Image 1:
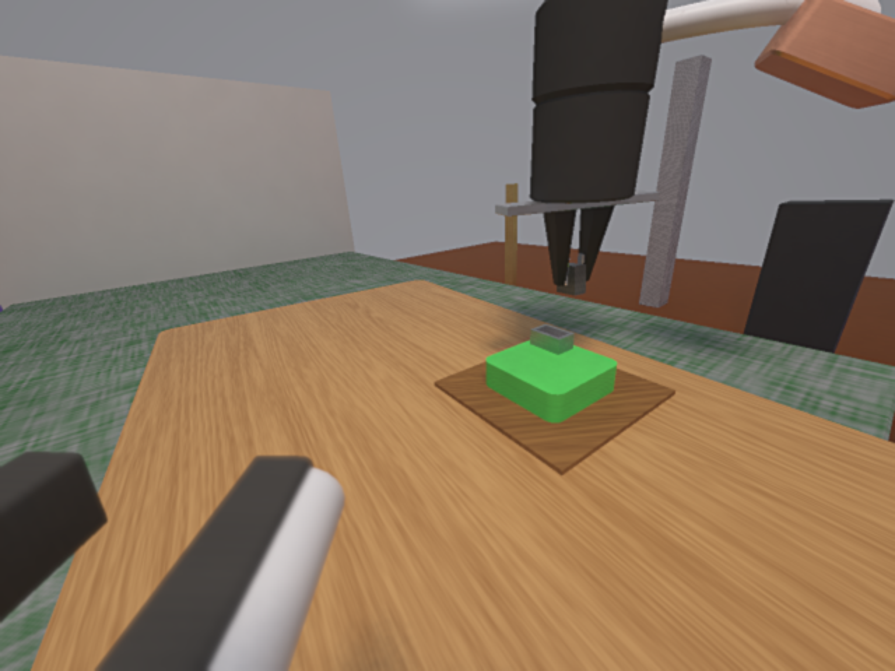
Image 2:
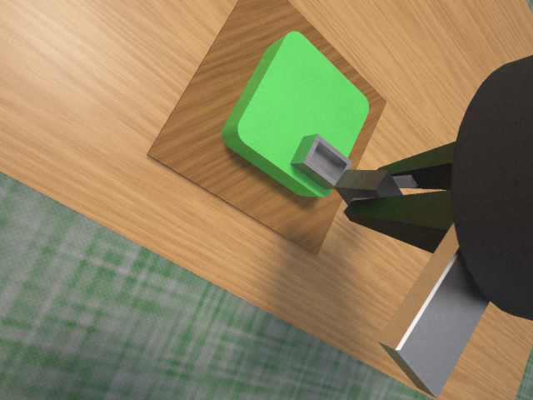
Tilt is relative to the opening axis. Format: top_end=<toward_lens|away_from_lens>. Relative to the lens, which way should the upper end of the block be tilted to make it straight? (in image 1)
top_end=toward_lens

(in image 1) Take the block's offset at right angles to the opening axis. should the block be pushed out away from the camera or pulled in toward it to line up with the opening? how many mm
pulled in toward the camera, 14 mm

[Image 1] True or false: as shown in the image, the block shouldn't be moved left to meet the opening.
False

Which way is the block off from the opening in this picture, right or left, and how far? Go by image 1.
Right, 12 mm

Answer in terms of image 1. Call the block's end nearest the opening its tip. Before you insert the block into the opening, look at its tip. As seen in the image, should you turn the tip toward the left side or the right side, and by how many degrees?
The left side, 4.1 degrees

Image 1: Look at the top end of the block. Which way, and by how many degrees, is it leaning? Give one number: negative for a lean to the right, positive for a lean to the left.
+4.1°

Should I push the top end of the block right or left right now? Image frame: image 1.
Right
